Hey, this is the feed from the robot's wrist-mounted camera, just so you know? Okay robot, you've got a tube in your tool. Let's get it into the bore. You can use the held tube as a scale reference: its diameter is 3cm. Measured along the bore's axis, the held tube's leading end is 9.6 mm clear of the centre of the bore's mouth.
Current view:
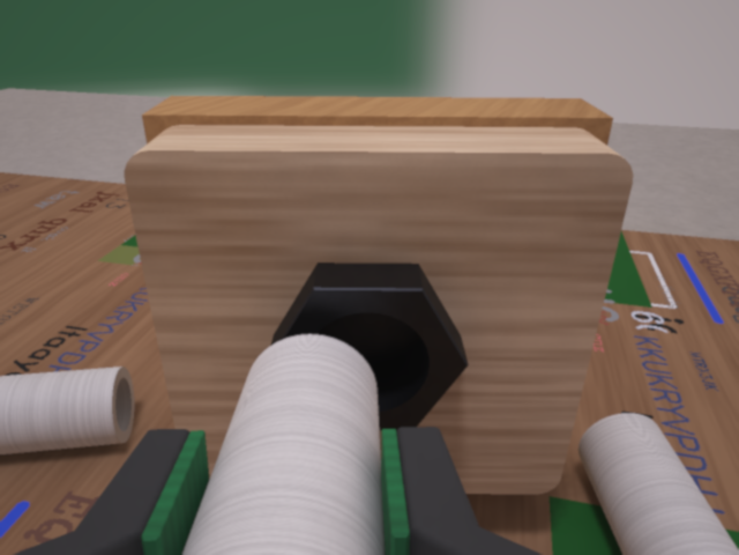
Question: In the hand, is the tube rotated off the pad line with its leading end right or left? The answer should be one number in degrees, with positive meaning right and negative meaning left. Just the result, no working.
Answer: 1
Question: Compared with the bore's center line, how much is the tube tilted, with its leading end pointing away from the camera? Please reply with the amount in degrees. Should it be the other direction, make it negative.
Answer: 8
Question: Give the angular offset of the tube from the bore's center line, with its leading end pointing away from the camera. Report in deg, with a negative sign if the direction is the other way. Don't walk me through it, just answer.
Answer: 8
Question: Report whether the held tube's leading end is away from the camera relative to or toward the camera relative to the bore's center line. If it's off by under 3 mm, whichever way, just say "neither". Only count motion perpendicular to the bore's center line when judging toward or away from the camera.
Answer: neither
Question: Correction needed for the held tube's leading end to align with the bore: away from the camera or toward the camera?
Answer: Toward
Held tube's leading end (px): (311, 393)
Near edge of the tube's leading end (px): (314, 334)
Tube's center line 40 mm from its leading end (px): (291, 525)
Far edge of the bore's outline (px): (362, 412)
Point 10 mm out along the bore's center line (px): (367, 392)
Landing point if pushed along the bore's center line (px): (315, 367)
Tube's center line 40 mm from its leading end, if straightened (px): (291, 551)
